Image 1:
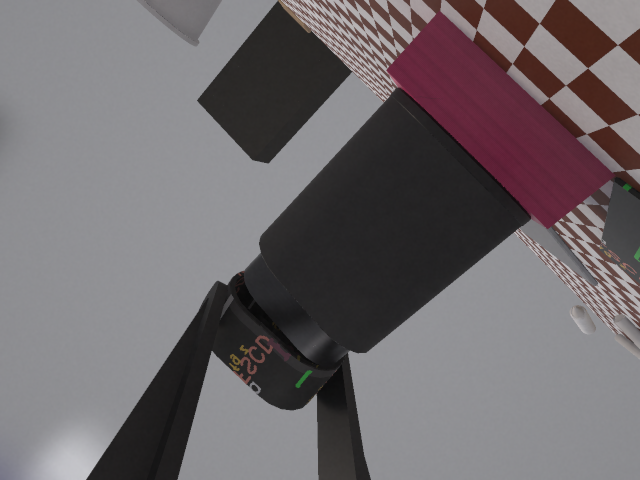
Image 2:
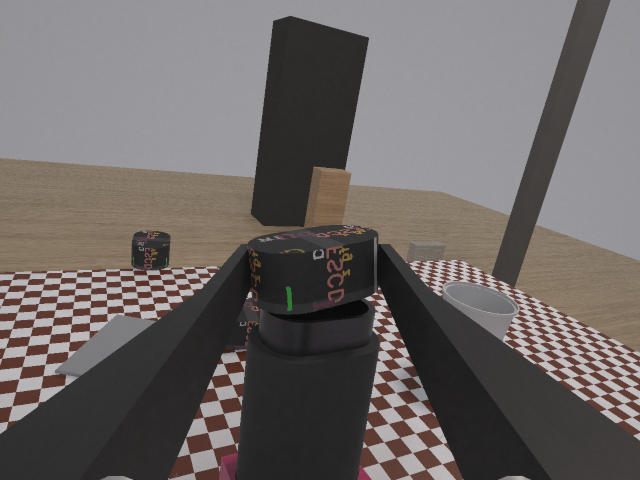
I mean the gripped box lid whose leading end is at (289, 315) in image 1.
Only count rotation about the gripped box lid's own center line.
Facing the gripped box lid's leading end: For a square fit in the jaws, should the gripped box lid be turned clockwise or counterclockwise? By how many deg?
29° counterclockwise
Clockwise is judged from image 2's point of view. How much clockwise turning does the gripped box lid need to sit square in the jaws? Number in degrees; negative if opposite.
29
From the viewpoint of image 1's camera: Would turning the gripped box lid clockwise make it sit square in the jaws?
No
